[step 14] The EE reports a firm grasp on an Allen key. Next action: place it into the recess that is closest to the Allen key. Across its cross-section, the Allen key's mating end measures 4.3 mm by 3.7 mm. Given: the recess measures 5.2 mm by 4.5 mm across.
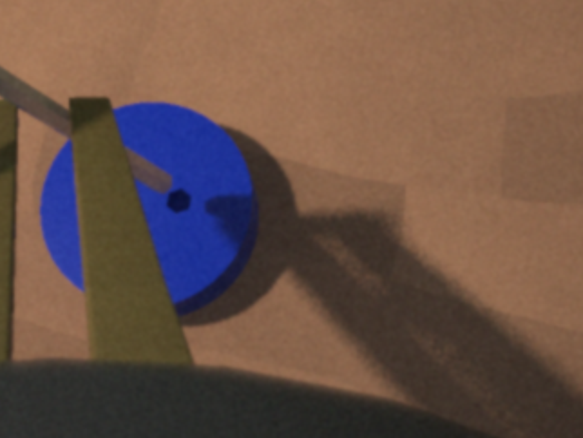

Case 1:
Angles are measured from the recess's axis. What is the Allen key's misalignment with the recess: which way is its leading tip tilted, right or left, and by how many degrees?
Right, 22 degrees
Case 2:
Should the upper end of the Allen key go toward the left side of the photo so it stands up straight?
No
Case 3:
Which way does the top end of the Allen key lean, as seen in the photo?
Left
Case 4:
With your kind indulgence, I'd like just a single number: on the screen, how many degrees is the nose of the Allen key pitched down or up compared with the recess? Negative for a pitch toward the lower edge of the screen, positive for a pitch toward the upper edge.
-7°
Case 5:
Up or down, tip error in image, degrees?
Down 7°
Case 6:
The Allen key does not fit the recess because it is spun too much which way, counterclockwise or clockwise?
counterclockwise
